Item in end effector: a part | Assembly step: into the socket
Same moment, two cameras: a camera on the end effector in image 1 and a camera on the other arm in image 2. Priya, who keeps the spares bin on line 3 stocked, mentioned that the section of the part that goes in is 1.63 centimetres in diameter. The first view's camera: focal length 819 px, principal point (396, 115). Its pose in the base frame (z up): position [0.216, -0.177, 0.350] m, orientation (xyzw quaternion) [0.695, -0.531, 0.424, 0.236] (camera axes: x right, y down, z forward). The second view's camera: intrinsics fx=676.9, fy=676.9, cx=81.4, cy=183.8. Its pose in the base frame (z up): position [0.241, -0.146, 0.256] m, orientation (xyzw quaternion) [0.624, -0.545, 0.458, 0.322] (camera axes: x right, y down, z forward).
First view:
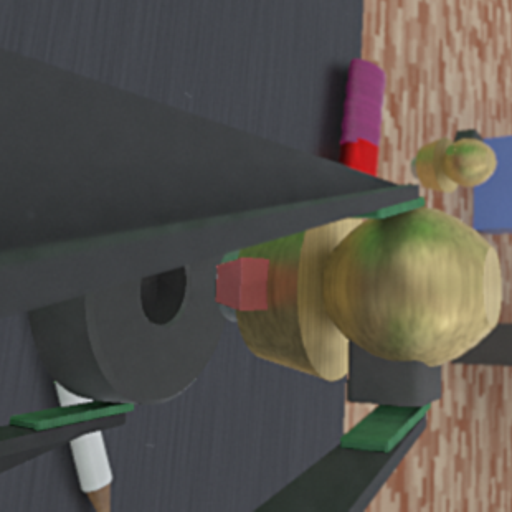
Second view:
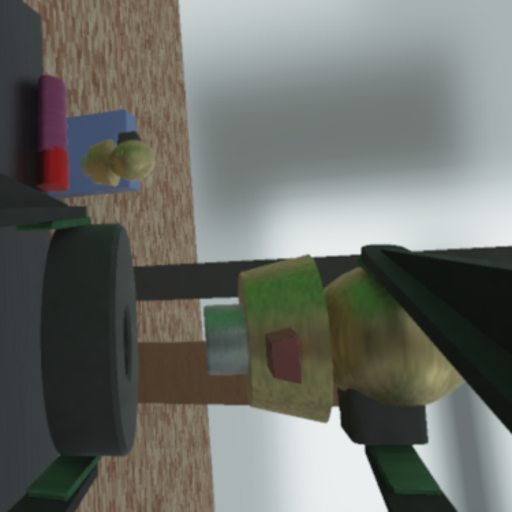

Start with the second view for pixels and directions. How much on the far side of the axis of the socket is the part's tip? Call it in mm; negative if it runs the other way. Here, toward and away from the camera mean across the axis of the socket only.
-2

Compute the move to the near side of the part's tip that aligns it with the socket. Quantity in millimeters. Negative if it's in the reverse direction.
-2
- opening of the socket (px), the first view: (167, 285)
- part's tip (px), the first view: (234, 283)
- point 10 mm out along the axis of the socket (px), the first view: (204, 286)
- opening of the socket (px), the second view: (127, 342)
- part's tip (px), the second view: (205, 339)
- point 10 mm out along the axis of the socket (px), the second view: (168, 342)
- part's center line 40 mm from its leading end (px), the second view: (381, 334)
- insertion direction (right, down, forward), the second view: [-0.99, 0.05, 0.16]
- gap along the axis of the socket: 19 mm
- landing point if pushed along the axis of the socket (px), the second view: (127, 340)
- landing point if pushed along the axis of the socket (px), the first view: (162, 281)
